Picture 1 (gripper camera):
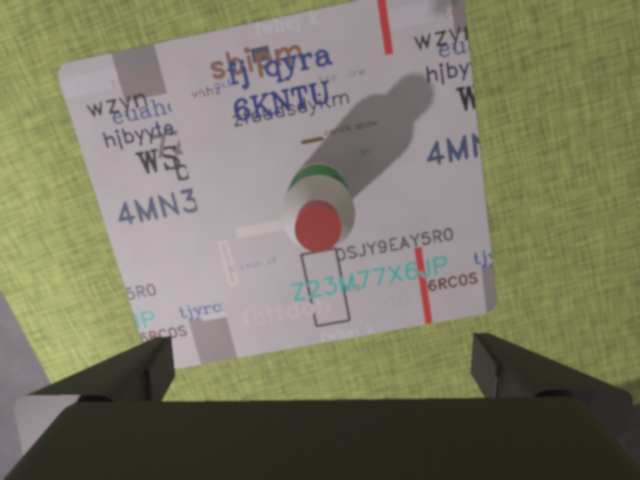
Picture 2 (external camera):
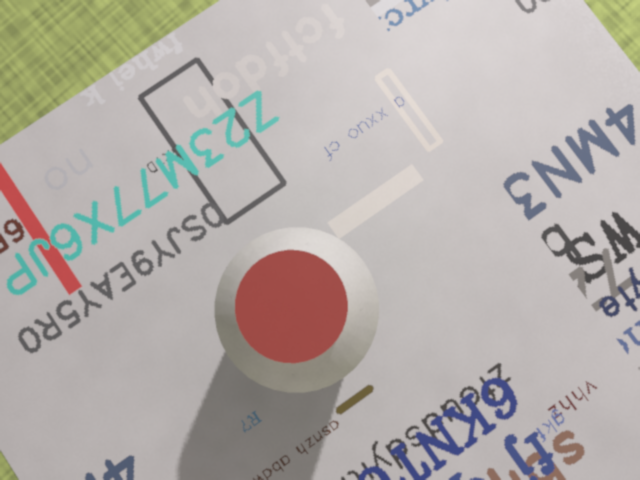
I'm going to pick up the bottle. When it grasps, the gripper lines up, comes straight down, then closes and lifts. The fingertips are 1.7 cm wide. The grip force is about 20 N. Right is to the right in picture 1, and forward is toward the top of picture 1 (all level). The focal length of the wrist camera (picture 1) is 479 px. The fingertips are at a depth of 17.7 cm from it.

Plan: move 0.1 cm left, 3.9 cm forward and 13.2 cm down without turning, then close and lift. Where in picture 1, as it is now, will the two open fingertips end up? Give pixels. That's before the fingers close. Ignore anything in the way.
[230, 193] and [408, 191]

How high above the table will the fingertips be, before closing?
12.1 cm

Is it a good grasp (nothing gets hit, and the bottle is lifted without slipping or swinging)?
No
